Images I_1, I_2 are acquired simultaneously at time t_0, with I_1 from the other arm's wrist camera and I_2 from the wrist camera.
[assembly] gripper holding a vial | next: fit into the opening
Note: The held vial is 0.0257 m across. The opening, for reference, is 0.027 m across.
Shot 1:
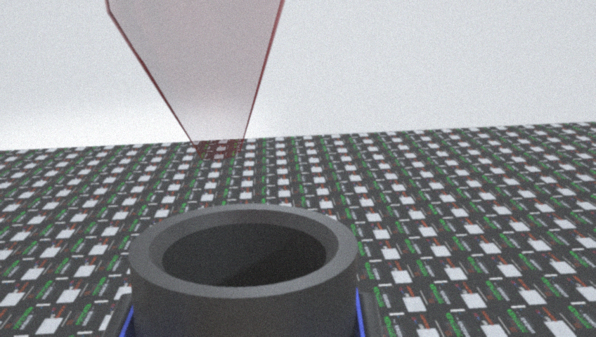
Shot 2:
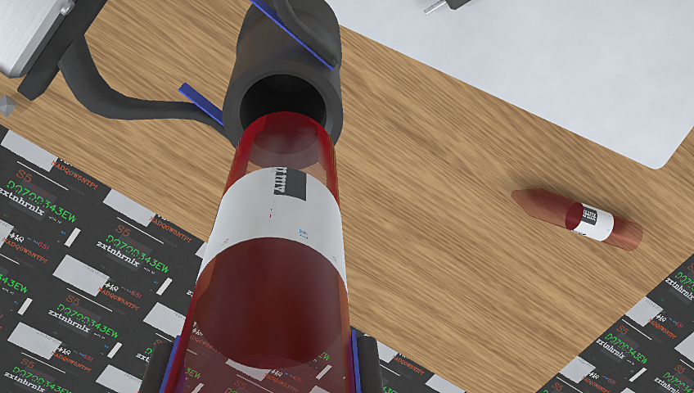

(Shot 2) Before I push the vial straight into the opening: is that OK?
No. Swing the vial's rear end 6.5° away from the viewer, pivoting on its tip. Shift the vial 2.0 mm to the left and 2.9 mm away from the viewer. Then guide it straight in.
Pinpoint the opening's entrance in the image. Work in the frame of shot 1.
x=244, y=242
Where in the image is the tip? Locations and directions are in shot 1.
x=220, y=152
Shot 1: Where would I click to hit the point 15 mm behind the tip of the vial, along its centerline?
x=206, y=58
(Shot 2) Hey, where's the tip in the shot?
x=288, y=131
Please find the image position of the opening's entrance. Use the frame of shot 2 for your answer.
x=283, y=118
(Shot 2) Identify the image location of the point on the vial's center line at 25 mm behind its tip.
x=285, y=162
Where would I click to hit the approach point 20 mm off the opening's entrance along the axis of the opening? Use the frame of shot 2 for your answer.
x=280, y=146
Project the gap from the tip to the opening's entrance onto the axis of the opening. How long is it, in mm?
15.3 mm
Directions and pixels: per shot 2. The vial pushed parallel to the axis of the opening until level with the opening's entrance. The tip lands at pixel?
x=290, y=110
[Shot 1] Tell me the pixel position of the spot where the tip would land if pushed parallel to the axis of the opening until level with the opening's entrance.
x=223, y=242
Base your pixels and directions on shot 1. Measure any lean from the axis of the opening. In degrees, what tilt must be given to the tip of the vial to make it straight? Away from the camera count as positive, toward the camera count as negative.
-3.4°
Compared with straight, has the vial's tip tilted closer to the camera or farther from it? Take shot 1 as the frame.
Farther from the camera.
